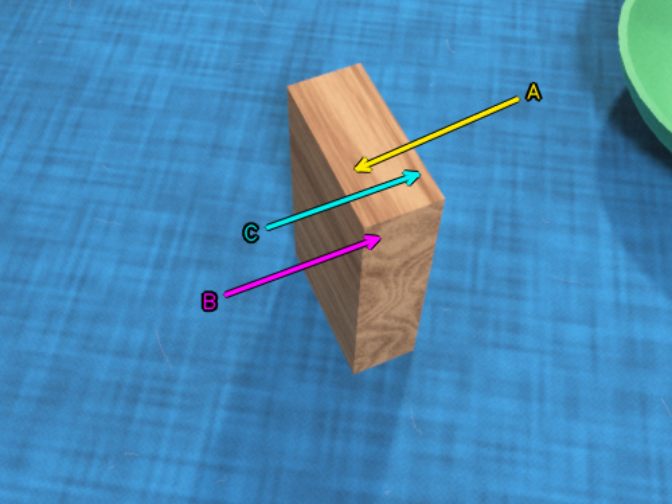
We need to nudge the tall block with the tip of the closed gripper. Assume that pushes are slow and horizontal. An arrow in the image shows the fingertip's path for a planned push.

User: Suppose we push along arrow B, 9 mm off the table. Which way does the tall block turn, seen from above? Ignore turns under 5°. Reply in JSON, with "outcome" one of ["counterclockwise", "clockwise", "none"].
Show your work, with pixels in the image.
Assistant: The push goes from [226, 294] to [377, 238].
In the image, it goes mostly right.
The center of mass is at [356, 231]. Projected to the push's height, it's at [353, 287].
The push's line passes above the center of mass.
Pushing right, above the center of mass, turns it clockwise.
Answer: {"outcome": "clockwise"}
